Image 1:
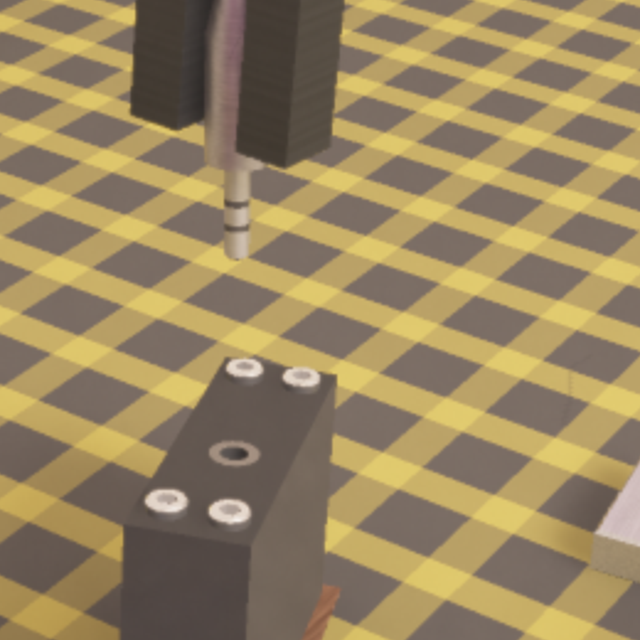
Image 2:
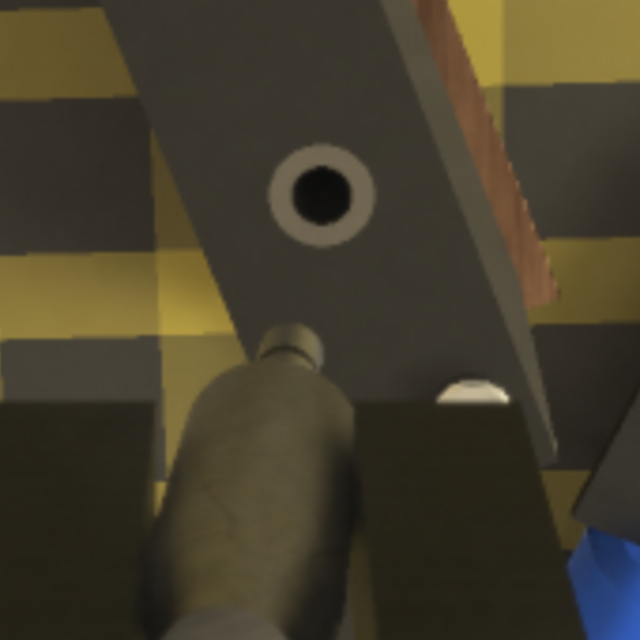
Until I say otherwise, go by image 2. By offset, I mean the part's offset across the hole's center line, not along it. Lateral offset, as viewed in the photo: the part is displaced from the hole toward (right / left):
Left
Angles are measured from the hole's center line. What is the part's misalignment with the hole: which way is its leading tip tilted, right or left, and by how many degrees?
Right, 3 degrees
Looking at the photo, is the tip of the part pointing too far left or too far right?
It's pointing too far right.
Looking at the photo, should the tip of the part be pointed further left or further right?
It should be pointed further left.
